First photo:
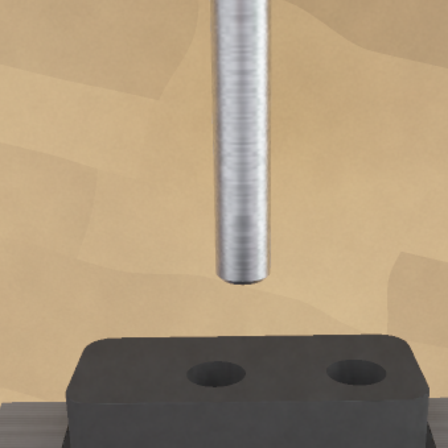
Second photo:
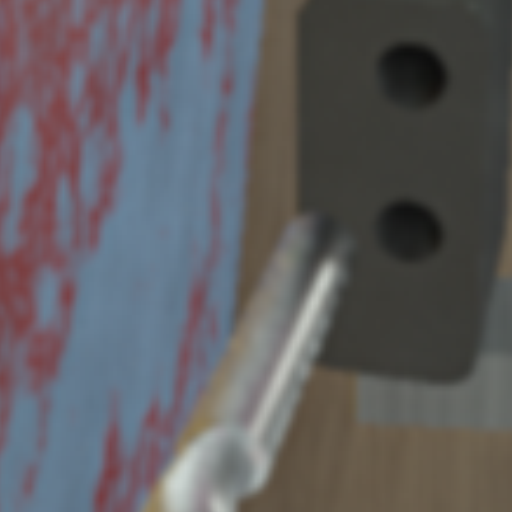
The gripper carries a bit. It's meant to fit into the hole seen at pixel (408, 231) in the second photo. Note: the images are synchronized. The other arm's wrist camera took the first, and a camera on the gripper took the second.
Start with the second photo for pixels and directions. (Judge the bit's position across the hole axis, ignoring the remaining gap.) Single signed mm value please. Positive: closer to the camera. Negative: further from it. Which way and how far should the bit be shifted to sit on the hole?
-1
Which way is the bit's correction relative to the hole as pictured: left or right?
Right
